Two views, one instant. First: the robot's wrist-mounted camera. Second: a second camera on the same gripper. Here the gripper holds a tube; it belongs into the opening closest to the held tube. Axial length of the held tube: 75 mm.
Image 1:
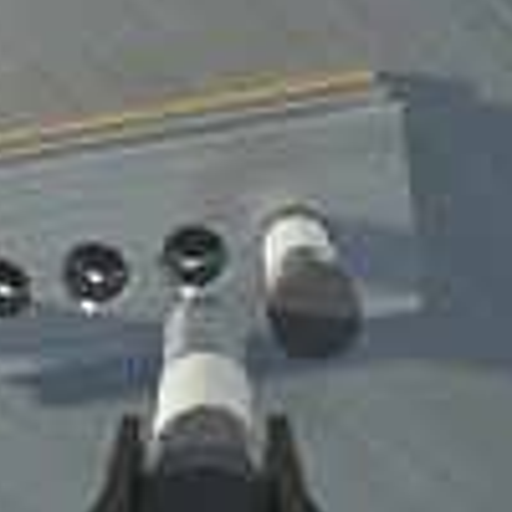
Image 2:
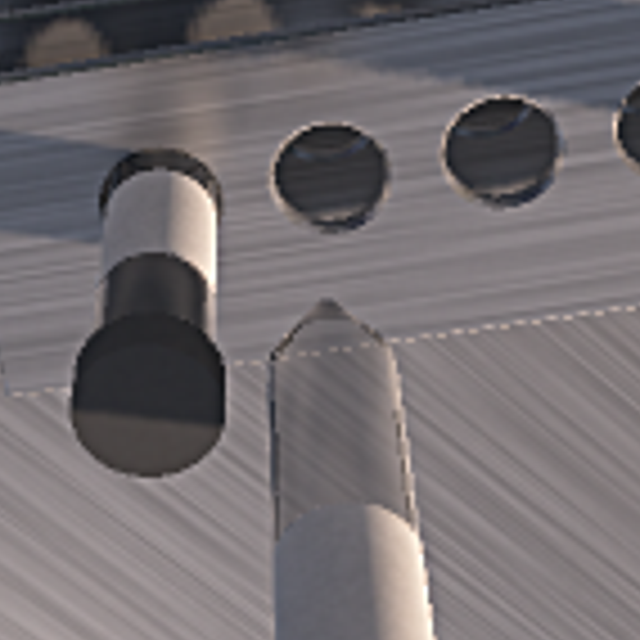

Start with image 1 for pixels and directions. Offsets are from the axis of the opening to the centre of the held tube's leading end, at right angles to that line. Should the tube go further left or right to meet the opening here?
left

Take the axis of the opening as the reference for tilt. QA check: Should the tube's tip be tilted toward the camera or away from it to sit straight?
The tip should be tilted 2° toward the camera.

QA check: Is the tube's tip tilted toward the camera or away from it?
The tip is tilted 2° away from the camera.
